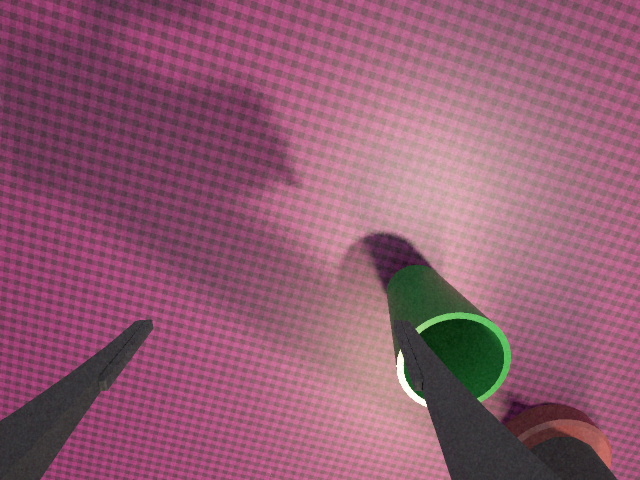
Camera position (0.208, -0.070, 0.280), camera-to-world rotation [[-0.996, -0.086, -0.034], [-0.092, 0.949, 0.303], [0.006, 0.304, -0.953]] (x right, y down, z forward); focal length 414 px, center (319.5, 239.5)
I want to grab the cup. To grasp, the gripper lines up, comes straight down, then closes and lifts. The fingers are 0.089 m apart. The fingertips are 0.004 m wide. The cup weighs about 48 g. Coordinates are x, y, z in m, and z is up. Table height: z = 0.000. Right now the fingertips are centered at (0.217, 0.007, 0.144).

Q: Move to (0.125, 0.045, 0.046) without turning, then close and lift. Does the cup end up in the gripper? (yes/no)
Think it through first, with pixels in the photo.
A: Open fingertips: (361, 311) and (502, 311)
Their height above the table: 0.046 m
Way in: clear.
The fingers overlap it by 0.045 m from their tips.
Width at the pads: 0.056 m
Once gripped, the pads press on it about 10° from head-on.
Weight: about 48 g
Center of mass: (430, 320), 0.008 m horizontally from the middle of where it's gripped
The pads can hold that.
Answer: yes

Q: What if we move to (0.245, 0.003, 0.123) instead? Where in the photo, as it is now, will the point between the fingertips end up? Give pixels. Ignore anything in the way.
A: (212, 284)

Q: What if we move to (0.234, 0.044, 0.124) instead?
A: (234, 374)
